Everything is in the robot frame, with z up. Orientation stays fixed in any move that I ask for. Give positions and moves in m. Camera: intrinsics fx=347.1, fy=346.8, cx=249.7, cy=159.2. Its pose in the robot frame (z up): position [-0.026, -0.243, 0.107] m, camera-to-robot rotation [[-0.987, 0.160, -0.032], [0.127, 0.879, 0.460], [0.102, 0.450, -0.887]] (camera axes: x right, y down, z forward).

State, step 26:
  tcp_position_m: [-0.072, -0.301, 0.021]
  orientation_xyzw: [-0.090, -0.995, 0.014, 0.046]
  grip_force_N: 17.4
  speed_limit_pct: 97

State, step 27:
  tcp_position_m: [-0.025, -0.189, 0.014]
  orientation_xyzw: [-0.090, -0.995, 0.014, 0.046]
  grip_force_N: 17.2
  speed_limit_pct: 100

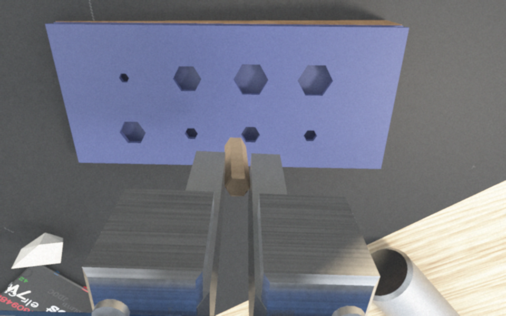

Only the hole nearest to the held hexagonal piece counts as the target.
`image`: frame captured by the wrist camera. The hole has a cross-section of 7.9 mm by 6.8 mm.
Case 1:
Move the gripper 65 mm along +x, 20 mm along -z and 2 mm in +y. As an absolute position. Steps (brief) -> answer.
Now at [-0.025, -0.189, 0.014]
Move by [0.065, 0.002, -0.020]
x: -0.025 + 0.065 = 0.040
y: -0.189 + 0.002 = -0.187
z: 0.014 - 0.020 = -0.006
=> [0.040, -0.187, -0.006]

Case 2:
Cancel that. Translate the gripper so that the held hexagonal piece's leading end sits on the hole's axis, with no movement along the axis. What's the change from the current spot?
[-0.004, 0.005, 0.001]

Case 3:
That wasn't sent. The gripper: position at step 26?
[-0.072, -0.301, 0.021]
